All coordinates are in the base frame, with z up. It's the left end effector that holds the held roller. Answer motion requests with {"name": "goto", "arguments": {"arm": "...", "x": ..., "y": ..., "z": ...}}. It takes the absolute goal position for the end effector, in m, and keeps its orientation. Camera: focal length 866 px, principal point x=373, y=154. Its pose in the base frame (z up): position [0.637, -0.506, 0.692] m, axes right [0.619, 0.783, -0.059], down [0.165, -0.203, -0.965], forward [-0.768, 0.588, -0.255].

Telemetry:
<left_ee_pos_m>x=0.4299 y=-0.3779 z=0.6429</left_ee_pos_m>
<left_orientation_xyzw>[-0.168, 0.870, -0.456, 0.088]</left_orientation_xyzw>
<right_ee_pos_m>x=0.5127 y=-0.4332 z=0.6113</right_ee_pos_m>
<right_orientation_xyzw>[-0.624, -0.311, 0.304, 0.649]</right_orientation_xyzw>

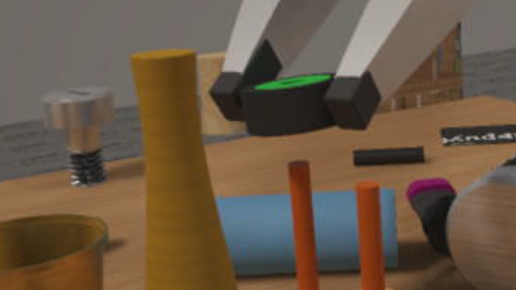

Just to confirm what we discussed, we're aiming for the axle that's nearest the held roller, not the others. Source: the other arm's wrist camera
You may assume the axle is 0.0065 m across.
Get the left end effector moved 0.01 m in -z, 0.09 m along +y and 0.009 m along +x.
{"name": "goto", "arguments": {"arm": "left", "x": 0.4389, "y": -0.2879, "z": 0.6329}}
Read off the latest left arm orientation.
[-0.168, 0.870, -0.456, 0.088]
